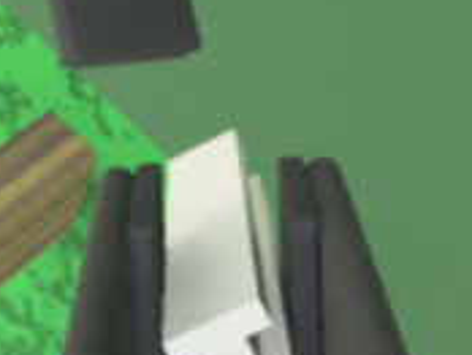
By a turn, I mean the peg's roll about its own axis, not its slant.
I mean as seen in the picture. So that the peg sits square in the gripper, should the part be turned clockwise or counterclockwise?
Clockwise

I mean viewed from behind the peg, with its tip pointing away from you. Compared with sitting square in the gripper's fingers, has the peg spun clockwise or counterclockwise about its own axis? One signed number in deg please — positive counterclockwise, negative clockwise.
+25

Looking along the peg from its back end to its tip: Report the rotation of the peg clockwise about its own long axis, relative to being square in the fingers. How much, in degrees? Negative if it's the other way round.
-25

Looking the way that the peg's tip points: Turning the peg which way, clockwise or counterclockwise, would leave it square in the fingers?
Clockwise
